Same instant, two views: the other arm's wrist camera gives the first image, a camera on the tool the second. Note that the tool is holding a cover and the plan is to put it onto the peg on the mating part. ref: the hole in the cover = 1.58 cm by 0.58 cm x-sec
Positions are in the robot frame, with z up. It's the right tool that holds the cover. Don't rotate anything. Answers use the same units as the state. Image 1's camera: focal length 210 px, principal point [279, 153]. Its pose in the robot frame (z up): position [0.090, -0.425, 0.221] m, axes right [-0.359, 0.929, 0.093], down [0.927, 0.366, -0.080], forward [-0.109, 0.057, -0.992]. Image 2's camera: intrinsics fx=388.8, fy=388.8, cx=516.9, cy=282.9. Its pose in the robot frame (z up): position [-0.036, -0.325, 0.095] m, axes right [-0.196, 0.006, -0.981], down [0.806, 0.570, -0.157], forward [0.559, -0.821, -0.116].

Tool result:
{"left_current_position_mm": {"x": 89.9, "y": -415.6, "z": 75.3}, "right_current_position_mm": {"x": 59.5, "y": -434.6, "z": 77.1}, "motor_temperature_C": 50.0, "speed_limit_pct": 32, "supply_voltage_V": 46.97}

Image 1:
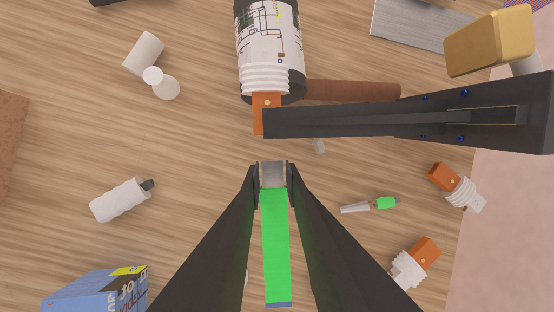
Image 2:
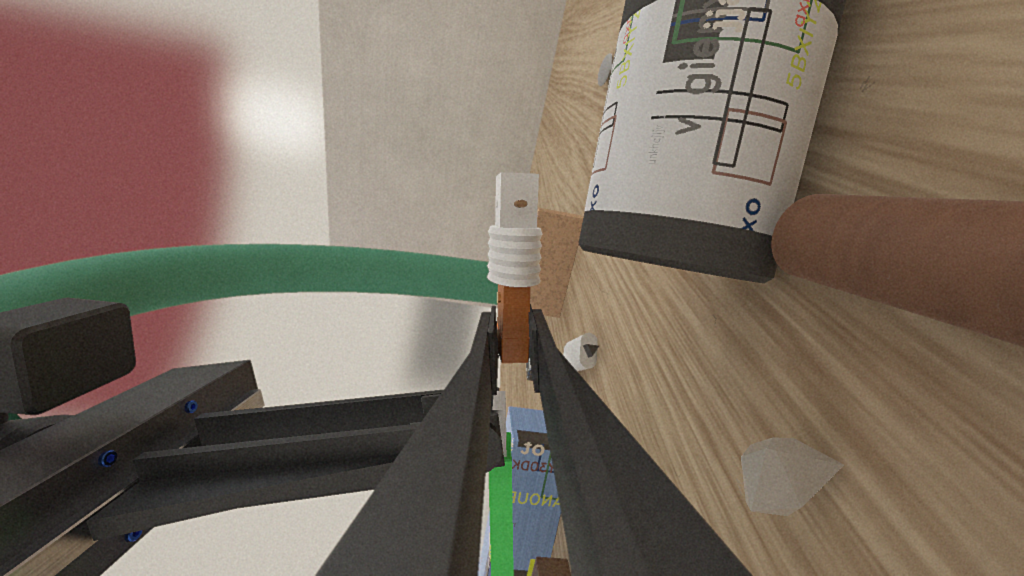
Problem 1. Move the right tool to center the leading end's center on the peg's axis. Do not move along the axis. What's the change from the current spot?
{"x": 0.1, "y": 1.9, "z": 4.7}
